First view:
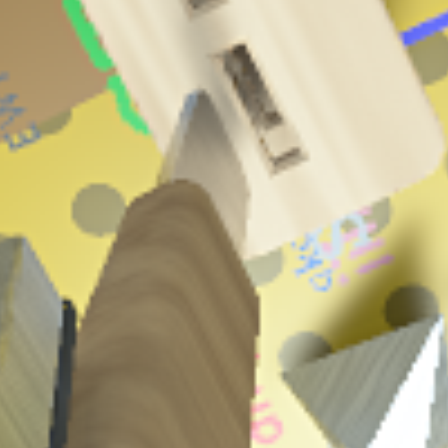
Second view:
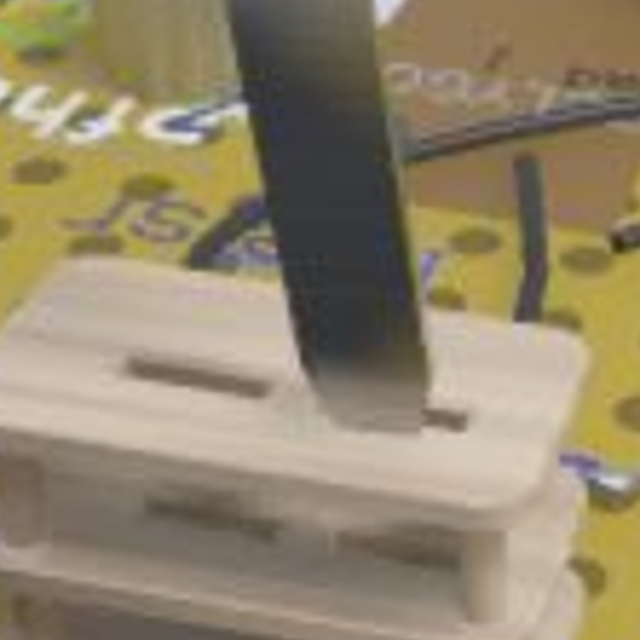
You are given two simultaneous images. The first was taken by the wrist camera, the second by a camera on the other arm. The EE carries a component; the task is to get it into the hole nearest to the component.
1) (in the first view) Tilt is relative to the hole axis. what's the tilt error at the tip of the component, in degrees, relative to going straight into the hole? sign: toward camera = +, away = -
-5.7°

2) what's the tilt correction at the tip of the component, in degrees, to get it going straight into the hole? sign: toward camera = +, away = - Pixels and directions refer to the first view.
+5.7°

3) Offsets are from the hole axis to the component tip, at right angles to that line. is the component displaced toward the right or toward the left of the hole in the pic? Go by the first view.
toward the left

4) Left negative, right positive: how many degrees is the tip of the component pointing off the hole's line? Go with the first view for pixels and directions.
2.7°

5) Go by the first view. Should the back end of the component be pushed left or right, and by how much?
Right, 2.7°

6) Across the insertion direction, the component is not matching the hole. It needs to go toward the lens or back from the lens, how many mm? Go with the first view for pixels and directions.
Toward the lens, 2 mm.

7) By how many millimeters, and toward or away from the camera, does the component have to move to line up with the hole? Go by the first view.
2 mm toward the camera.
